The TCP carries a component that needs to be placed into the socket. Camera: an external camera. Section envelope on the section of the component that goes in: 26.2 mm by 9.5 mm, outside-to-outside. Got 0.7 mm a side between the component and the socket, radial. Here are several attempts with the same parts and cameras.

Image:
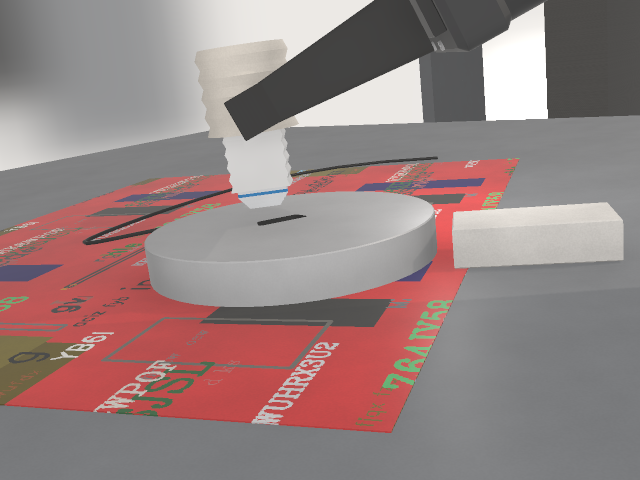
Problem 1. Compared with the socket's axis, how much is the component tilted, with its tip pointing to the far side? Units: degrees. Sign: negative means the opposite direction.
0
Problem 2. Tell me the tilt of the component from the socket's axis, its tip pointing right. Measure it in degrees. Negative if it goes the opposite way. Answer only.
2
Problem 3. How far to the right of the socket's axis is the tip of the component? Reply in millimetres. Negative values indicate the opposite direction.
-7
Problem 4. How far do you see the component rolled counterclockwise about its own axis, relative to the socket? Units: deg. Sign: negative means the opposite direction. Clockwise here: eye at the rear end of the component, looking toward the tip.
-27
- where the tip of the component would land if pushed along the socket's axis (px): [268, 221]
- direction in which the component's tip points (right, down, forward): [0.14, 0.96, 0.24]
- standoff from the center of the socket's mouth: 9 mm

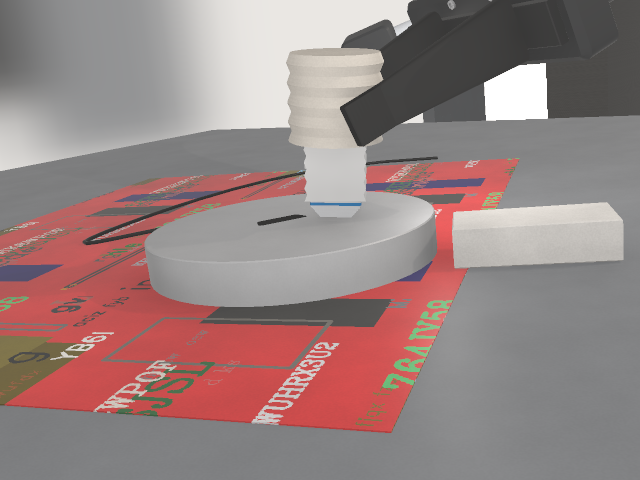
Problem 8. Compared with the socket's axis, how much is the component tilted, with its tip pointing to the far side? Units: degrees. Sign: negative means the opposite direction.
6
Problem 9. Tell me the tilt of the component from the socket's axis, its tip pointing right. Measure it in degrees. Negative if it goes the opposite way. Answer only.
-5
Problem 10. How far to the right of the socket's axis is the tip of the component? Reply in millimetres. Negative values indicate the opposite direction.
29
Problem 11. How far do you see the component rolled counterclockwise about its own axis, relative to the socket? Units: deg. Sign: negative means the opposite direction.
-29
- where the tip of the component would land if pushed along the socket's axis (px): [336, 217]
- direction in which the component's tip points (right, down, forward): [0.02, 0.94, 0.34]
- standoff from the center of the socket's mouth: 1 mm

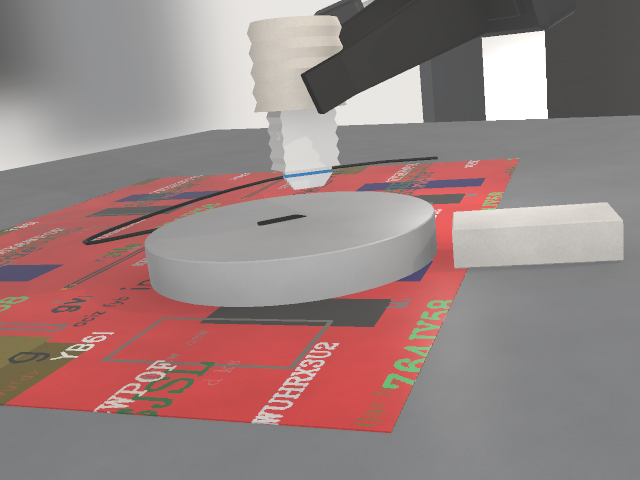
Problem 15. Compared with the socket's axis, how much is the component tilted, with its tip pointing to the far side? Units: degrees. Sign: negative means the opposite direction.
-2
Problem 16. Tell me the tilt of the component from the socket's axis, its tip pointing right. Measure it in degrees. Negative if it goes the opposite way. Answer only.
-2
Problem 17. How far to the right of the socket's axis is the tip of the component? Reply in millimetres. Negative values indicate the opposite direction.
16
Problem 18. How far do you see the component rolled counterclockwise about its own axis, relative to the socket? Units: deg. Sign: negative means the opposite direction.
1
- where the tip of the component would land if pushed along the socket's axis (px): [310, 220]
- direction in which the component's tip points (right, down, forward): [0.08, 0.98, 0.20]
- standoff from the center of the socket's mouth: 17 mm

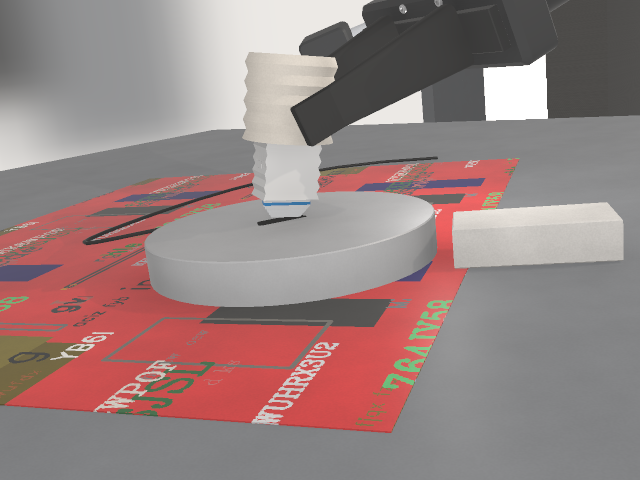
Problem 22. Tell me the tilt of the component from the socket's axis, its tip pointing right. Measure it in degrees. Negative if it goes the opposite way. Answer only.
-10
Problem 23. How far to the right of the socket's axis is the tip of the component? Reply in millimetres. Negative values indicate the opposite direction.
2
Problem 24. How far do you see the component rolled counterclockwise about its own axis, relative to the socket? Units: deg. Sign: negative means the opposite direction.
0
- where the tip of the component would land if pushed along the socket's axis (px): [284, 220]
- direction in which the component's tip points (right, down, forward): [-0.06, 0.97, 0.24]
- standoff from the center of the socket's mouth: 3 mm

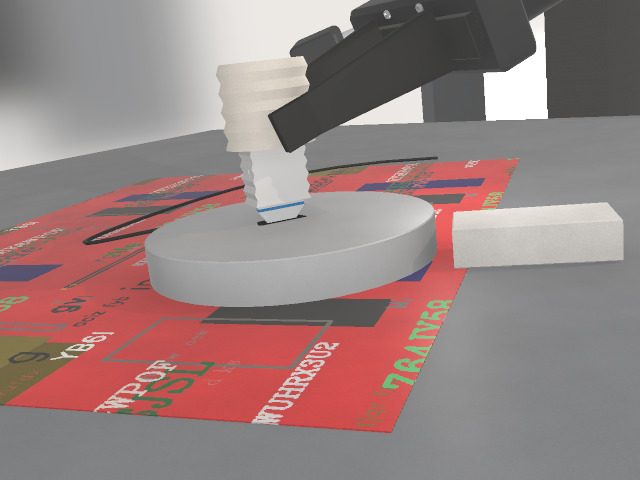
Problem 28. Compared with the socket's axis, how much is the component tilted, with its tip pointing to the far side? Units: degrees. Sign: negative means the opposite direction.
0
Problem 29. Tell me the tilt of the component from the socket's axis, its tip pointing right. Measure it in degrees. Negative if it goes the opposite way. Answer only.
0
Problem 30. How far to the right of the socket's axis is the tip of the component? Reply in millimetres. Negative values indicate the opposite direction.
0
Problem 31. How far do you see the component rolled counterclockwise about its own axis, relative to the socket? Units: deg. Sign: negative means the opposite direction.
0
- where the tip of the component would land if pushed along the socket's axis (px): [280, 219]
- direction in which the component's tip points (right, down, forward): [0.11, 0.96, 0.24]
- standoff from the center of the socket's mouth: 0 mm

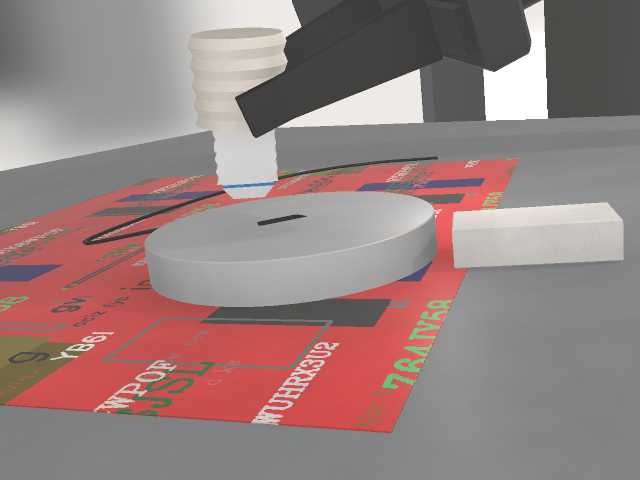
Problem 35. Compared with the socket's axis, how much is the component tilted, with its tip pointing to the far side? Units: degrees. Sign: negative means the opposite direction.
9
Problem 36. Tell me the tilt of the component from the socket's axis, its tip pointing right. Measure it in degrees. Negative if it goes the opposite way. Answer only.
-3
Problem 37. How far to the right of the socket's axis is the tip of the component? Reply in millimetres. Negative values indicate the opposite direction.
-15
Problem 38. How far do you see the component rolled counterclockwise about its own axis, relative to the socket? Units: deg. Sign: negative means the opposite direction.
-20
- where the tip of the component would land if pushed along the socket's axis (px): [252, 224]
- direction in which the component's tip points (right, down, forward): [0.03, 0.92, 0.39]
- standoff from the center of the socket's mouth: 15 mm

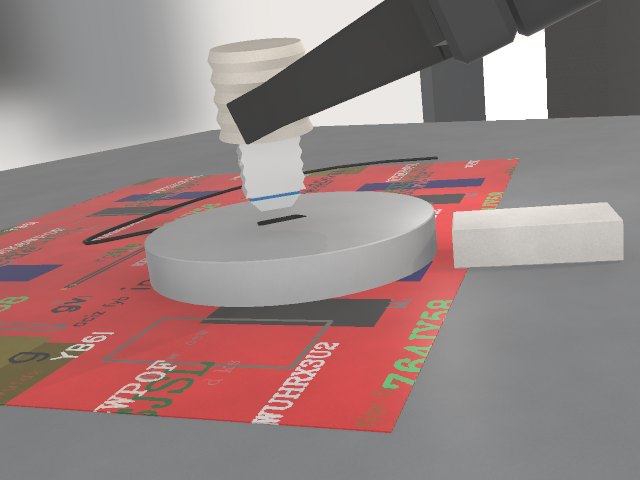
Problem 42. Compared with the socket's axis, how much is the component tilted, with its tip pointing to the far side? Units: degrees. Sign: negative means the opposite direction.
8
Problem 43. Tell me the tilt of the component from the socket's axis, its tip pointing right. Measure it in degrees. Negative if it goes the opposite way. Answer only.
0
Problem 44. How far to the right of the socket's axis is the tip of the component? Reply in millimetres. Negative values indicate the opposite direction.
-2
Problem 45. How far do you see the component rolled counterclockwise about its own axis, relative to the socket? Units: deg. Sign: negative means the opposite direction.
-13
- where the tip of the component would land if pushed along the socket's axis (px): [277, 223]
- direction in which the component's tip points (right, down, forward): [0.09, 0.92, 0.38]
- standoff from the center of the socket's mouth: 9 mm

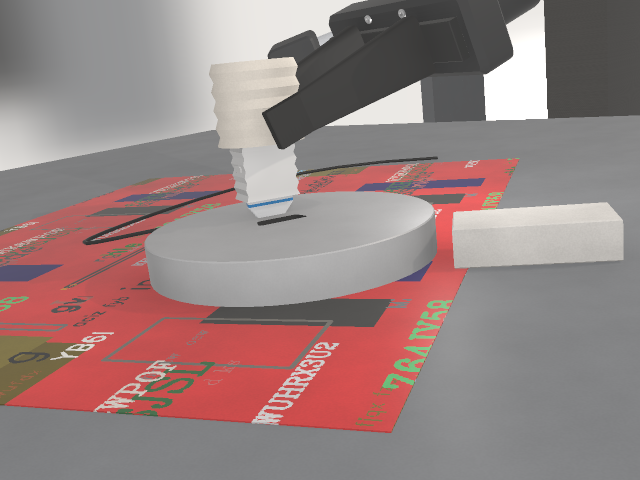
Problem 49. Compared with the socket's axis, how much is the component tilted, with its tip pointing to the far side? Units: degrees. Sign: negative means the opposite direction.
0
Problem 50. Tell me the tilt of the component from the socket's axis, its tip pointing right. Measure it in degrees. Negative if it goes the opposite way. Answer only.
-1
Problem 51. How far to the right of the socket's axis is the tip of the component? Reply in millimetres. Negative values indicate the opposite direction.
-5
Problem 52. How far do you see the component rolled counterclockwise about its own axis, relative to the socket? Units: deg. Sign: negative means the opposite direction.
2
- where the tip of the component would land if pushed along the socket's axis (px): [269, 215]
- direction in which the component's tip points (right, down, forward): [0.09, 0.97, 0.23]
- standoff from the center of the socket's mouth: 1 mm
